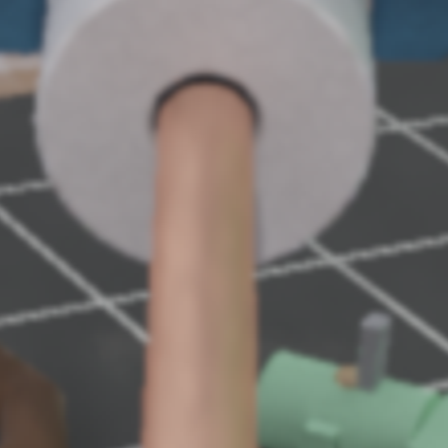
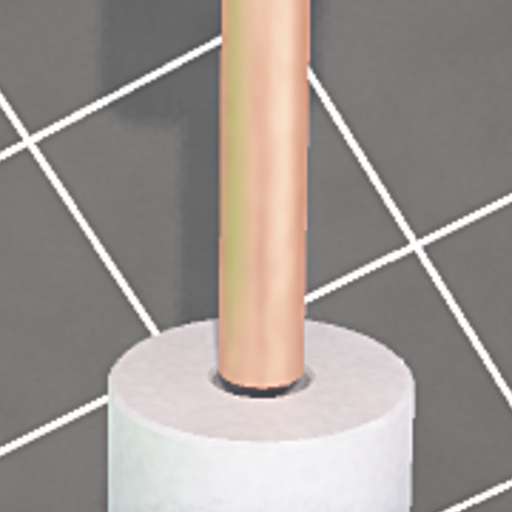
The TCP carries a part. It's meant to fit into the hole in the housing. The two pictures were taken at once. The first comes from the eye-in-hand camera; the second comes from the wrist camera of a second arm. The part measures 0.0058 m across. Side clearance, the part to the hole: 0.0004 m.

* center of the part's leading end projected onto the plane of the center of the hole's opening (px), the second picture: (261, 375)
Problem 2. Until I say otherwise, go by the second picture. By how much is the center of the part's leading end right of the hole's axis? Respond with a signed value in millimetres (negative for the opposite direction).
0
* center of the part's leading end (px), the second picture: (261, 373)
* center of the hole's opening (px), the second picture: (261, 375)
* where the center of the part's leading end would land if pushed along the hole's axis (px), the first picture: (205, 123)
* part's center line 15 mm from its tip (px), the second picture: (263, 164)
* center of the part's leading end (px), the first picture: (205, 125)
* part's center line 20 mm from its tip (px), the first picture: (202, 294)
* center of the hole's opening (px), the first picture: (205, 124)
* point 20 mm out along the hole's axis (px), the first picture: (201, 294)
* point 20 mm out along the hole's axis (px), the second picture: (265, 95)
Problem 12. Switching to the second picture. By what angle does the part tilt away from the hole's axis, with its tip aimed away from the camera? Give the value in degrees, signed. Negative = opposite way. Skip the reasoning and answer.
0
